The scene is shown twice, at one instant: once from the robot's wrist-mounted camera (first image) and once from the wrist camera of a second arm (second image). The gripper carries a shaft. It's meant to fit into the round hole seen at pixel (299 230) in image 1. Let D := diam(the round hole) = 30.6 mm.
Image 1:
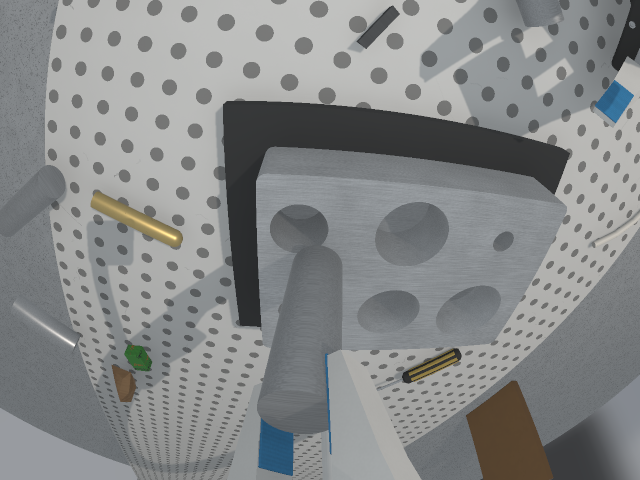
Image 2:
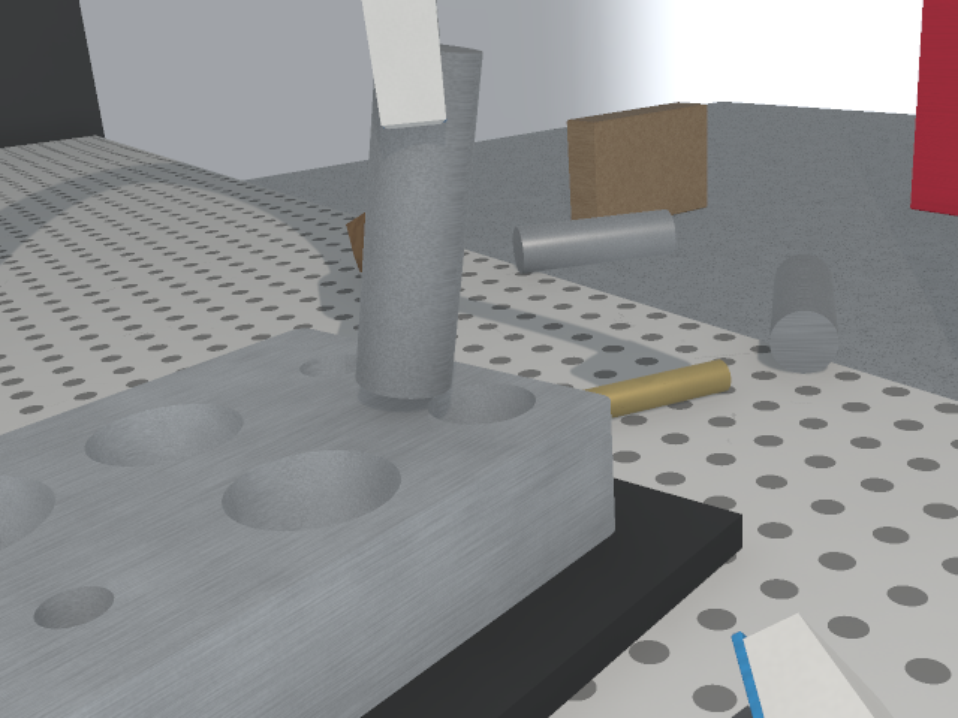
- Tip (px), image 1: (317, 267)
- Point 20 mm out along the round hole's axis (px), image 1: (298, 253)
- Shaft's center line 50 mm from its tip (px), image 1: (309, 330)
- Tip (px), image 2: (403, 380)
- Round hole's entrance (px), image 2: (481, 402)
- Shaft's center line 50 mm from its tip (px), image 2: (417, 206)
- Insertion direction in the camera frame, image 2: [0.07, 0.94, 0.33]
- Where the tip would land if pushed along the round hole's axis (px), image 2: (406, 402)
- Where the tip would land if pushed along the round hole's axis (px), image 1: (317, 259)
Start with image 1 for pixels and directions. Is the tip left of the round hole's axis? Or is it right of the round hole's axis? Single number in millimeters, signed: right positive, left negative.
10
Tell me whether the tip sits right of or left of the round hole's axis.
Right
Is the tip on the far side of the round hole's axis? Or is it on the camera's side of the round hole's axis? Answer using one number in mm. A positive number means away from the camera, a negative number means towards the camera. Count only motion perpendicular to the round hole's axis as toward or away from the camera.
20
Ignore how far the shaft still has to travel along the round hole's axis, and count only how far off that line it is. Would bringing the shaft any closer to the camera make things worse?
No
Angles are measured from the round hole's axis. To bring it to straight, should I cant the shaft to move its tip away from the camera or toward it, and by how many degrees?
Tip toward the camera, 8°
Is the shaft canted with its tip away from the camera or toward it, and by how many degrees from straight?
Tip away from the camera, 8°
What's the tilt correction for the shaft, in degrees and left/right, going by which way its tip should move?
5° left
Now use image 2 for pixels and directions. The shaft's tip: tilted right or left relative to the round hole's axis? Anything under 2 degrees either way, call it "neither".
Left
